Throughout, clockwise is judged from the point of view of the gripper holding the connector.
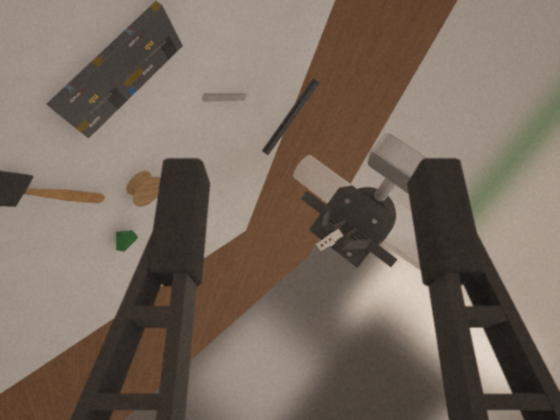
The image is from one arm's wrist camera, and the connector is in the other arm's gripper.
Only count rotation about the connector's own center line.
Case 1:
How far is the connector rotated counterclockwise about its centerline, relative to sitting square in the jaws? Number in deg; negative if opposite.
16.9

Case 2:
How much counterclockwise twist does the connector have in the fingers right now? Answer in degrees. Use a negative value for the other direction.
16.9
